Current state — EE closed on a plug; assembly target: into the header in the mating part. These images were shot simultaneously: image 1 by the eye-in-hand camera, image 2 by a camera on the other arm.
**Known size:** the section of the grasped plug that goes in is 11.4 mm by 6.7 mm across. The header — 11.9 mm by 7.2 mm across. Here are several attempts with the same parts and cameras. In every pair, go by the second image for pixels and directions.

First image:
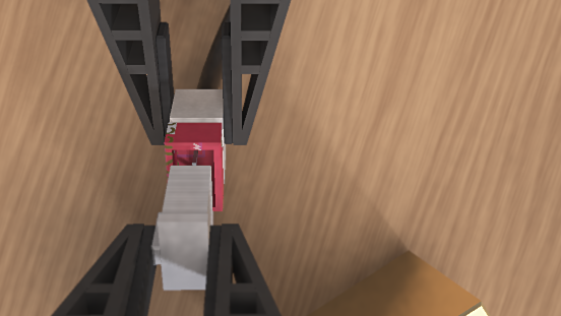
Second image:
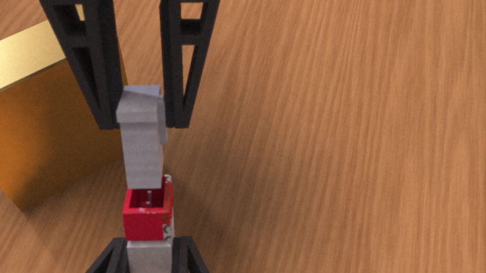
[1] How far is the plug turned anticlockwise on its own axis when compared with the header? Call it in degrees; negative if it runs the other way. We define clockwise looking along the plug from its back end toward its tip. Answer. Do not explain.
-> 0
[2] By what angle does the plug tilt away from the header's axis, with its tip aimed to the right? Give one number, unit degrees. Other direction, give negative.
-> 0
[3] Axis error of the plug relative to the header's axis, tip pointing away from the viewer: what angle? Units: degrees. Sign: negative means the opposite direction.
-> 0
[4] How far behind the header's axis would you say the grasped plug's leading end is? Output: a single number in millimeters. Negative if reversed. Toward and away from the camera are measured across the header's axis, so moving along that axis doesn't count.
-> 0.0
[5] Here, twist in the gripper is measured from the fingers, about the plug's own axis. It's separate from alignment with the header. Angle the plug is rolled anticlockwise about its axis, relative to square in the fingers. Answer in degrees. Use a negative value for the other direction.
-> 0
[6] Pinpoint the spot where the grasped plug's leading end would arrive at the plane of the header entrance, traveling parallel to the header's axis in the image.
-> [148, 191]
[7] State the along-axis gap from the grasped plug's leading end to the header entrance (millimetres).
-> 4.5

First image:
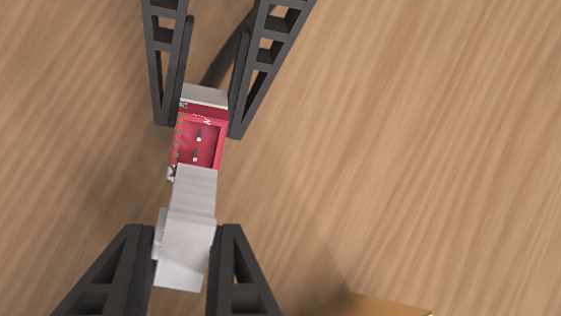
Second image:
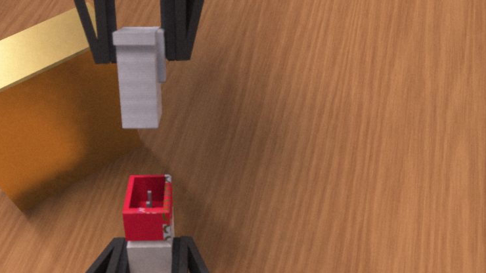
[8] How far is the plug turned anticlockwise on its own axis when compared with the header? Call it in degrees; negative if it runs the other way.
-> -1
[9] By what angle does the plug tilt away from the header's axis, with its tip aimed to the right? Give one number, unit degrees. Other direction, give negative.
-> -2
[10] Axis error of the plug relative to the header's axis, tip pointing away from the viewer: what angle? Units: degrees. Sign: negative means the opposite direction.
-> -10
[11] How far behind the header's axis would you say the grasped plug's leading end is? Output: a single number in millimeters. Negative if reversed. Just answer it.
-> 1.6
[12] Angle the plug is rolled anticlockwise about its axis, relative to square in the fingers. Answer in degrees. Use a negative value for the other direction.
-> -13
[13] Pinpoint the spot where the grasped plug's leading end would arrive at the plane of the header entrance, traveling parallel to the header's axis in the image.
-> [149, 187]
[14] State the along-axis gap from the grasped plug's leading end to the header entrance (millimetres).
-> 16.2

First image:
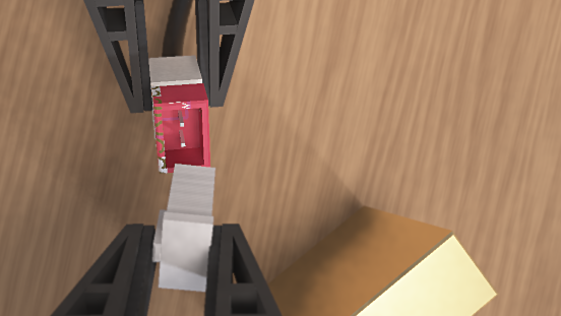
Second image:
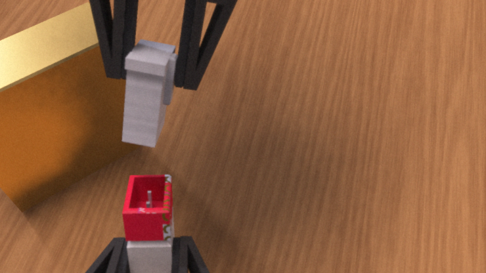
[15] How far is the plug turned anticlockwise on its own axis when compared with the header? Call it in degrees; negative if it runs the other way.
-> -7
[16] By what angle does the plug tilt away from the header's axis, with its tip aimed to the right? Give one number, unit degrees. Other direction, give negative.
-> -10
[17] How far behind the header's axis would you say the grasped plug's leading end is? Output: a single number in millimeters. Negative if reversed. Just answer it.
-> 4.1
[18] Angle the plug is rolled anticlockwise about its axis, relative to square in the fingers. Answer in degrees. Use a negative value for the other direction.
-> -7
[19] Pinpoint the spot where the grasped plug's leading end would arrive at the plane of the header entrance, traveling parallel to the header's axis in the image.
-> [148, 181]
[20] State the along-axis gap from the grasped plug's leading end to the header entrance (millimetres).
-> 12.2

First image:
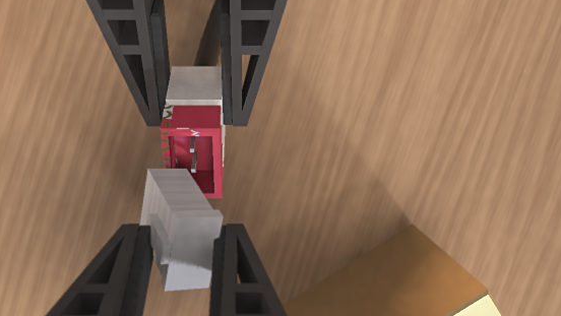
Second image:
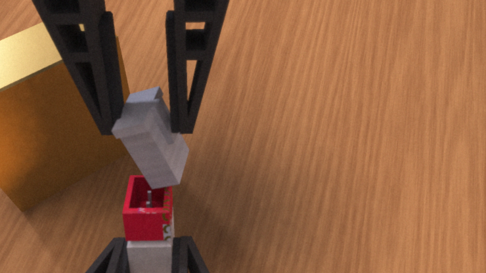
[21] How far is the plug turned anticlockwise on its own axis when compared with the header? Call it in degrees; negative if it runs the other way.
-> -13
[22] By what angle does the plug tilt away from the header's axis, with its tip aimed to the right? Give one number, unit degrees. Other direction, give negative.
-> 22
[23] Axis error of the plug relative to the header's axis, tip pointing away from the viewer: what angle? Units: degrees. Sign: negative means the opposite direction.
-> 5
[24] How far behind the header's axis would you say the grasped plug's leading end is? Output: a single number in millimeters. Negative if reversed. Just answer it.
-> 4.4
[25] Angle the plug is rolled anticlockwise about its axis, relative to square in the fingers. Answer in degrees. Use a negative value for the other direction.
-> -12
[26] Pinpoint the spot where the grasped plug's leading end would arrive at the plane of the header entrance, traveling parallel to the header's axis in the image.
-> [172, 179]
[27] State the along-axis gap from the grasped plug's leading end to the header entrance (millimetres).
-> 2.5
